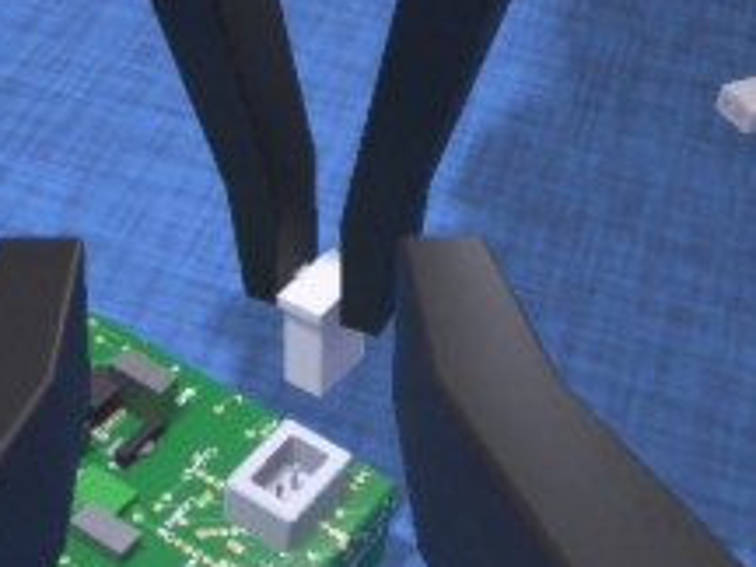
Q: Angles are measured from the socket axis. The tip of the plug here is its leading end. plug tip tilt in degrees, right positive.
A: 6

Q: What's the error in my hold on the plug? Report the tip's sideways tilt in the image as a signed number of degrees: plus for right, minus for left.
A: 6°

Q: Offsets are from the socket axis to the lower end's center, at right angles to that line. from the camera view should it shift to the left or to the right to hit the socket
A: to the left

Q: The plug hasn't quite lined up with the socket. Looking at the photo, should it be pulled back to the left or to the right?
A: It should be pulled back to the left.

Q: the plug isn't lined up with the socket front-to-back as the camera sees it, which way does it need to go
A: forward, toward the camera

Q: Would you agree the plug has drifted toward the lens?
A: No

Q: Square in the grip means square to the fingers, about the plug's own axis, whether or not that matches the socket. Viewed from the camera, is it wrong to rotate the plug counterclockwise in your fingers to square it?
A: No

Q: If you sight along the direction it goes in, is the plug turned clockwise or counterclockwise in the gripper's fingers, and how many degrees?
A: Clockwise, 10 degrees
